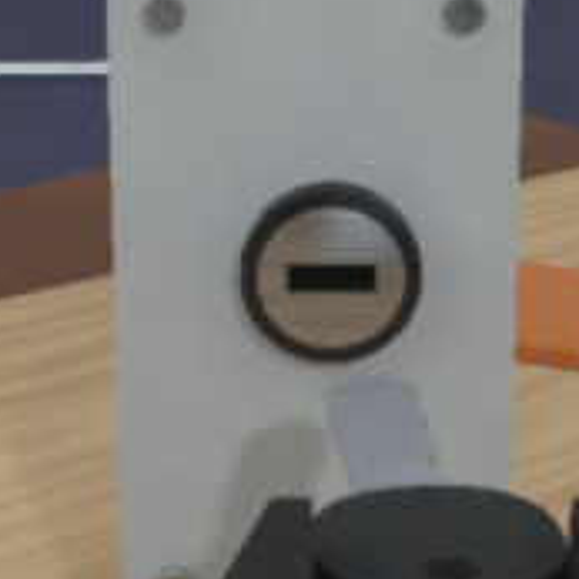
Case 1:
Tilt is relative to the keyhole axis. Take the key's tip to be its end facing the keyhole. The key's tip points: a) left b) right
a
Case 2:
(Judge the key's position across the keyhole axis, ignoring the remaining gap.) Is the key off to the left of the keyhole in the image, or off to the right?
It's off to the right.
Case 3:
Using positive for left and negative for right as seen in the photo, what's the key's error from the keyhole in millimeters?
-3.0 mm
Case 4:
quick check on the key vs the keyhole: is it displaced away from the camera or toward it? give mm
away from the camera, 3.9 mm
